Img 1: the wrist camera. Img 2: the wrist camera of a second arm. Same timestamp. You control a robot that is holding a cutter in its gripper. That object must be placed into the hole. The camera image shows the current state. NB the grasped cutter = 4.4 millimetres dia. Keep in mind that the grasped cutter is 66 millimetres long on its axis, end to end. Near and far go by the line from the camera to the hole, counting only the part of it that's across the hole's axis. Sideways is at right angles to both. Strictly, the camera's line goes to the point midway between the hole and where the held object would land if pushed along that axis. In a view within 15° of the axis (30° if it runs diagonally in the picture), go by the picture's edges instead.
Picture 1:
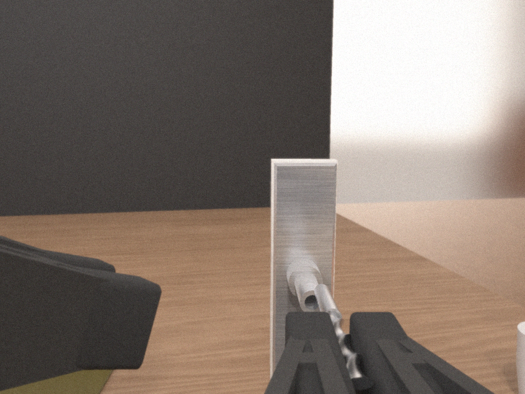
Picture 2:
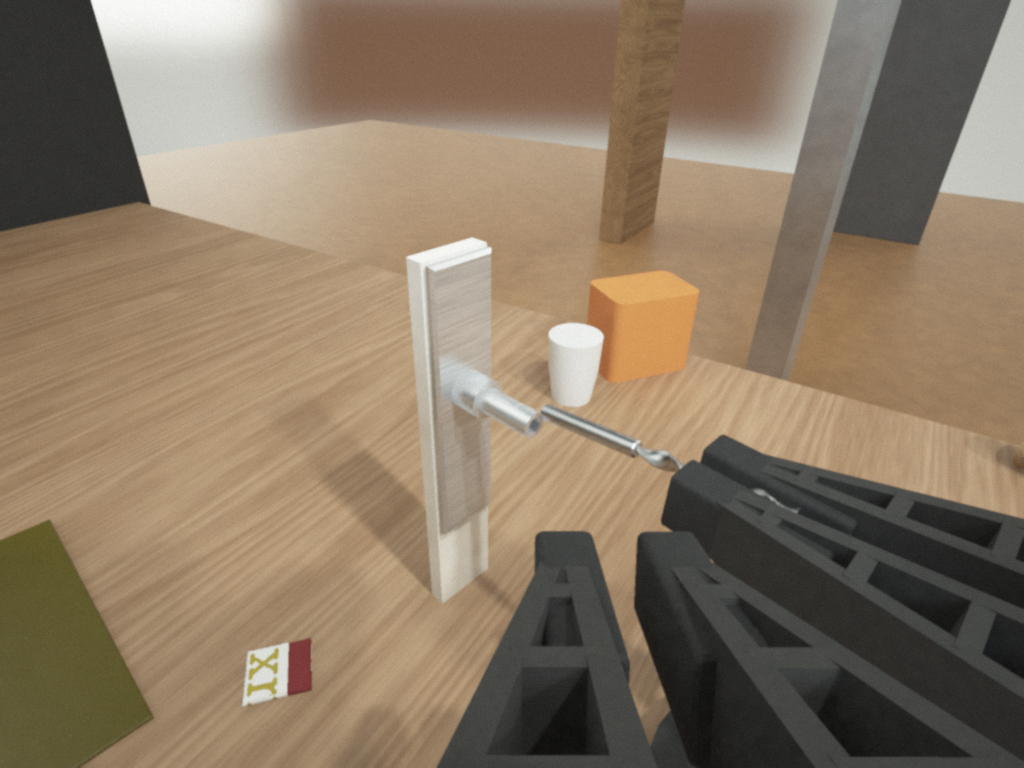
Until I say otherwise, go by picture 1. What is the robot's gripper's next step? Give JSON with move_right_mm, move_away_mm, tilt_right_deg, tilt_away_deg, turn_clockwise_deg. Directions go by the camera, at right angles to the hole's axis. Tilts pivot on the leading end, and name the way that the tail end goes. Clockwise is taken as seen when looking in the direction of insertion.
{"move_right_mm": -3.7, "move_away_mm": 2.9, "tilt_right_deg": 0, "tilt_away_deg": 9, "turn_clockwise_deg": 0}
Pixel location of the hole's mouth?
(312, 302)
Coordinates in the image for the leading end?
(321, 291)
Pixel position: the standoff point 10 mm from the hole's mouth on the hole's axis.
(316, 316)
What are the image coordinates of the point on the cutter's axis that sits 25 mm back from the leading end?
(330, 313)
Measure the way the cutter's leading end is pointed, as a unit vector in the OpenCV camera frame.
[0.04, -0.01, 1.00]
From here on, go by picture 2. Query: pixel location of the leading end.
(545, 411)
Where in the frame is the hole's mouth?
(534, 425)
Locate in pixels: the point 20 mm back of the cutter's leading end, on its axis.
(605, 436)
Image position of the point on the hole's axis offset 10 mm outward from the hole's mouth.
(563, 441)
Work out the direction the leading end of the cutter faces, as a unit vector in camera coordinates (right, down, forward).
[-0.68, -0.26, 0.69]
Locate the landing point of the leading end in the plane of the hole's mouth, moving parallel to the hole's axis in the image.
(541, 409)
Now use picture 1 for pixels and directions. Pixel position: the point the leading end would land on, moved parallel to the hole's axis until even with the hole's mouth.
(320, 289)
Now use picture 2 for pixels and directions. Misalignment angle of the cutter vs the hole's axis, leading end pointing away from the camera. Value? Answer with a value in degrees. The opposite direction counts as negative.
+8
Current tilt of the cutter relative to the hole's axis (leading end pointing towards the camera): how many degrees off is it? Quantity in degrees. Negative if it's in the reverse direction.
-8
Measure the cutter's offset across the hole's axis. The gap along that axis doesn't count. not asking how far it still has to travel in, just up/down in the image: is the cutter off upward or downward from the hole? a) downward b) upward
b
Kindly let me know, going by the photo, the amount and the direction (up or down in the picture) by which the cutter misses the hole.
Up, 4.6 mm
